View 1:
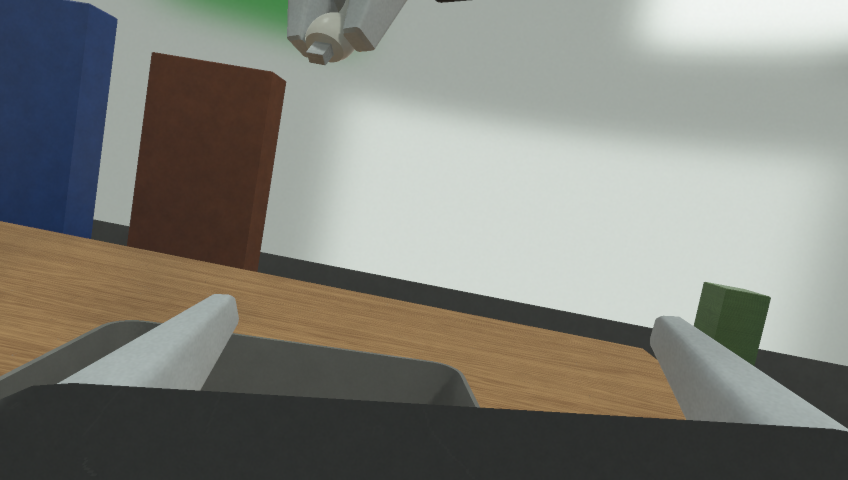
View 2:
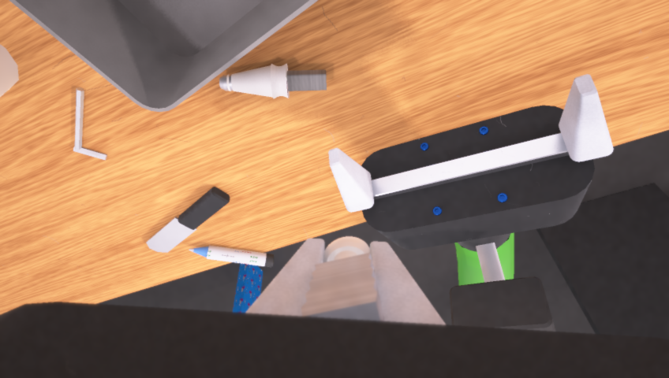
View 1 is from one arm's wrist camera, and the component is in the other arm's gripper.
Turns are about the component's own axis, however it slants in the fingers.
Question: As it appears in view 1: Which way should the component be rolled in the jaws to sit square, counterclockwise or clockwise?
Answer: Counterclockwise
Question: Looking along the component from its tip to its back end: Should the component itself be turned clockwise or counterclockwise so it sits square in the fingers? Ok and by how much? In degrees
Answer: 16° counterclockwise
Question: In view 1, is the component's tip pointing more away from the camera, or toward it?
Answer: Toward
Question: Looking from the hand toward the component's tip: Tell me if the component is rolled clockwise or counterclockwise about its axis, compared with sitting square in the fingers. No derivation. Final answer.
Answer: Counterclockwise
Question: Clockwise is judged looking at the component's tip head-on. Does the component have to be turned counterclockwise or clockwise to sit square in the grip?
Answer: Counterclockwise
